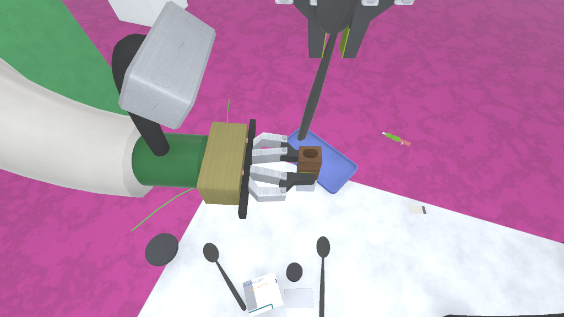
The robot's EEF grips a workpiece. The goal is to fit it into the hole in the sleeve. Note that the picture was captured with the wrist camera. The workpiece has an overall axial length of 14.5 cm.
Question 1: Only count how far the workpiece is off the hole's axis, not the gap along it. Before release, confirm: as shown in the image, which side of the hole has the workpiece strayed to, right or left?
Left

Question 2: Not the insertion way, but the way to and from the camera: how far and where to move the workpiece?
12 mm closer to the camera

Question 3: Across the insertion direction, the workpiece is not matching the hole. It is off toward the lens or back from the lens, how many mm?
Back from the lens, 12 mm.

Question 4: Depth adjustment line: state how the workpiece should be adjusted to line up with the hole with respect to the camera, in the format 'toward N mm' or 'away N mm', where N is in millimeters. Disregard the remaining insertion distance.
toward 12 mm

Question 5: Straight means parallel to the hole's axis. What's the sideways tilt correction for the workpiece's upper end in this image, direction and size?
Left, 6°

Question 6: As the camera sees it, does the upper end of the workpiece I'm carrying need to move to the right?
No

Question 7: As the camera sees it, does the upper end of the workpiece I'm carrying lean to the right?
Yes

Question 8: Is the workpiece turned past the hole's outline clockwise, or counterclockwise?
counterclockwise

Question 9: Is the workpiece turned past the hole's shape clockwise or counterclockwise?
counterclockwise

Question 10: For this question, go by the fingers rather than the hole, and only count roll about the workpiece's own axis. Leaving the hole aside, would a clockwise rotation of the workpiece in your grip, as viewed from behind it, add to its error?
No

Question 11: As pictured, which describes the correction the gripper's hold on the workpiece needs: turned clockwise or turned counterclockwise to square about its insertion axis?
It needs to be turned clockwise.

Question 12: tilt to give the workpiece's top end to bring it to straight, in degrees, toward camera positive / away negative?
-5°

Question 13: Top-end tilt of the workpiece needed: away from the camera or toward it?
The top end needs tilting 5° away from the camera.

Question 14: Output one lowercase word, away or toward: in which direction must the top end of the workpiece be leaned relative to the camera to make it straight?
away
